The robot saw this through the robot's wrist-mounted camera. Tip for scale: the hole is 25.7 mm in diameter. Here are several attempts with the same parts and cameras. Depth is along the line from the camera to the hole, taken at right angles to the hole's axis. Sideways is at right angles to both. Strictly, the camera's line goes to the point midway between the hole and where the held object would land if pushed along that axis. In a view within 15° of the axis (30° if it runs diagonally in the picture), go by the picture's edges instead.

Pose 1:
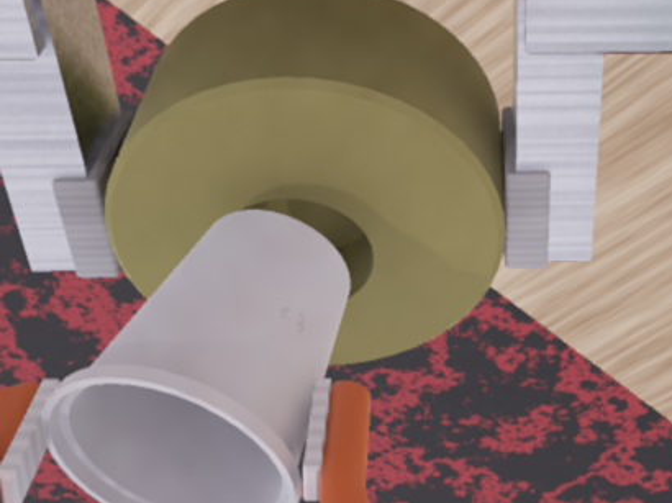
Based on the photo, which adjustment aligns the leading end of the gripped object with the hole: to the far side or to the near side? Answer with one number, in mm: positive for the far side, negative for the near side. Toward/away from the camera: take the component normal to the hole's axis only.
8.0
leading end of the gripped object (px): (277, 267)
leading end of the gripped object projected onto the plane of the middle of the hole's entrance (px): (287, 219)

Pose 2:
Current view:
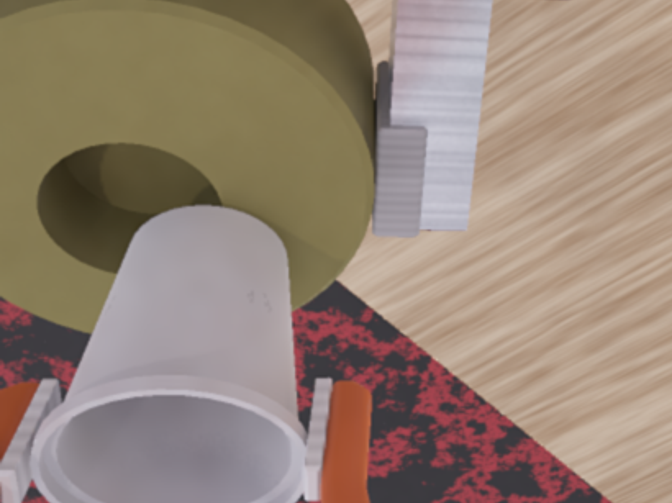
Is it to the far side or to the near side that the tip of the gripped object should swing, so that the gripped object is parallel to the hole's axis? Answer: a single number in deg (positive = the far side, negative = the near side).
3
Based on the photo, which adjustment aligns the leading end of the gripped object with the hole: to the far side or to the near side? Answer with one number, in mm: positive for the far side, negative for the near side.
-6.1
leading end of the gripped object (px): (209, 260)
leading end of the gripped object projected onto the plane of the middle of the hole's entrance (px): (210, 257)

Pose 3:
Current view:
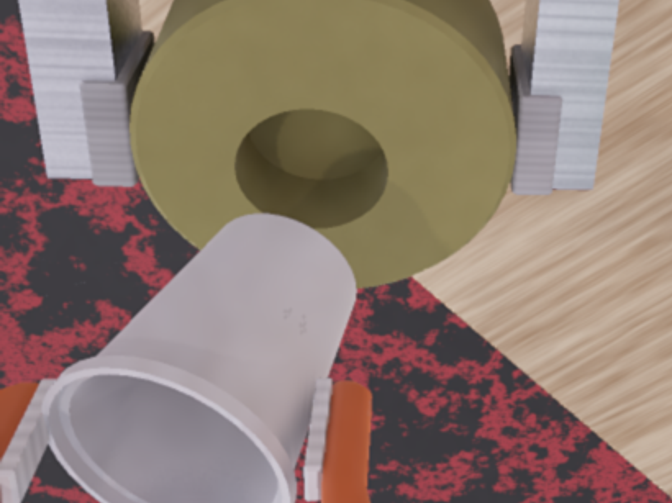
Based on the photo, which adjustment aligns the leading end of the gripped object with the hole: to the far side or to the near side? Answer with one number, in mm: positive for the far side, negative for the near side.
-1.8
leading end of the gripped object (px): (284, 273)
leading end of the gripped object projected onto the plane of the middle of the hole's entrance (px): (300, 178)

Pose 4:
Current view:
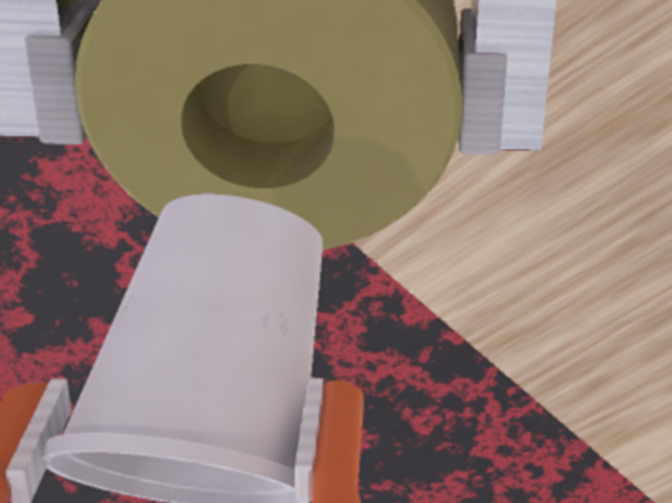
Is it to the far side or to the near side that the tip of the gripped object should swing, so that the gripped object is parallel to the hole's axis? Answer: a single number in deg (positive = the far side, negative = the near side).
28
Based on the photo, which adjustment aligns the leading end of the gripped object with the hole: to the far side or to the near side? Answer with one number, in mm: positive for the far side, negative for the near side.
3.2
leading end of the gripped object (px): (243, 230)
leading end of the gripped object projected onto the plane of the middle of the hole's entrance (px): (269, 115)

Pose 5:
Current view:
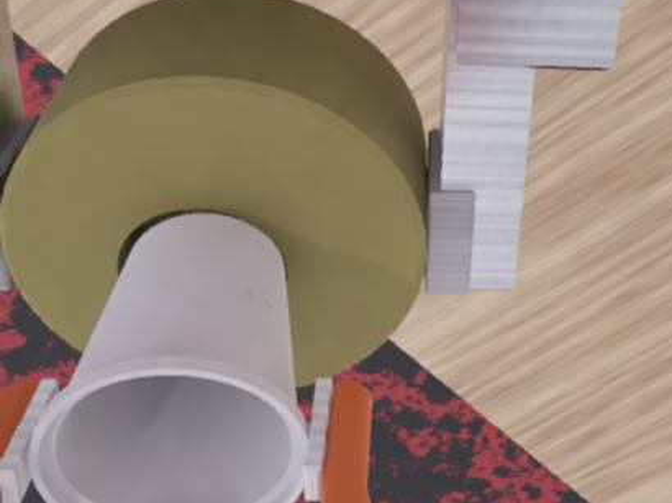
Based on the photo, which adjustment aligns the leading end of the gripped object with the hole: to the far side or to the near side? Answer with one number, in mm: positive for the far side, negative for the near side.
3.2
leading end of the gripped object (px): (207, 273)
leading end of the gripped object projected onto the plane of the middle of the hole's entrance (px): (210, 259)

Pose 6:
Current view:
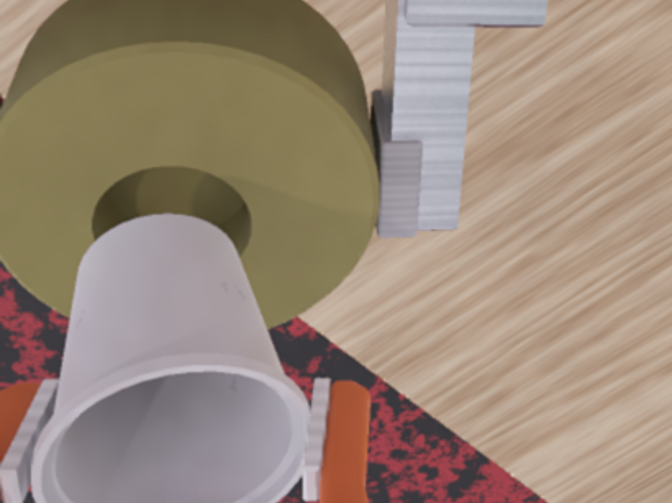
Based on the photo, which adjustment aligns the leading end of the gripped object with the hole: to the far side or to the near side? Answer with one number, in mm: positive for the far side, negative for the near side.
6.5
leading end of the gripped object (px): (160, 274)
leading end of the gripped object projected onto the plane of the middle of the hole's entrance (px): (170, 196)

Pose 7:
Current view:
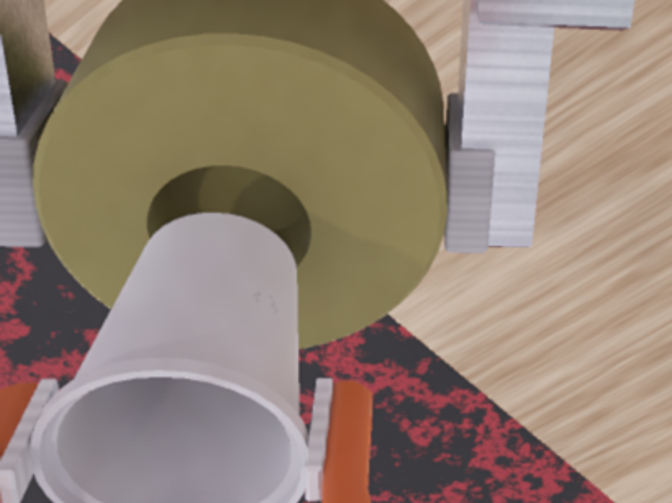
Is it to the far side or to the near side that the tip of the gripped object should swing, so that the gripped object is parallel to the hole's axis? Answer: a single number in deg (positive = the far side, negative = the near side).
0
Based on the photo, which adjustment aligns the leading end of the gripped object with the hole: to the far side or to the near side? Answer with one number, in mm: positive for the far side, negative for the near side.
0.0
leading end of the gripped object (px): (219, 272)
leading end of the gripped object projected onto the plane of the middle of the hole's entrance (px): (230, 230)
